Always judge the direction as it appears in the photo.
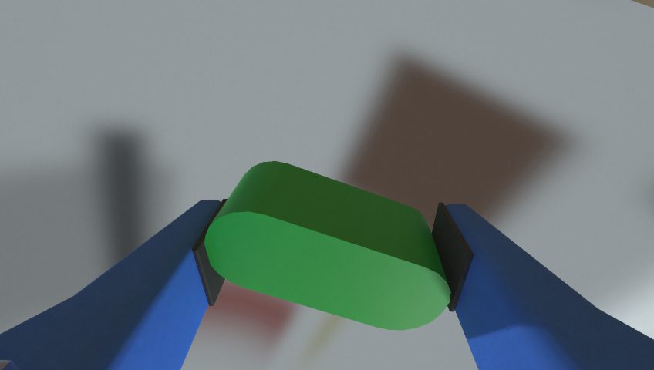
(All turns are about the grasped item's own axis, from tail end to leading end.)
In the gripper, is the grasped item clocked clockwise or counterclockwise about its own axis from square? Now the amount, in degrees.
Clockwise, 19°

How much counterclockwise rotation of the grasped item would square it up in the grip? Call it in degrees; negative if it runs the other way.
+19
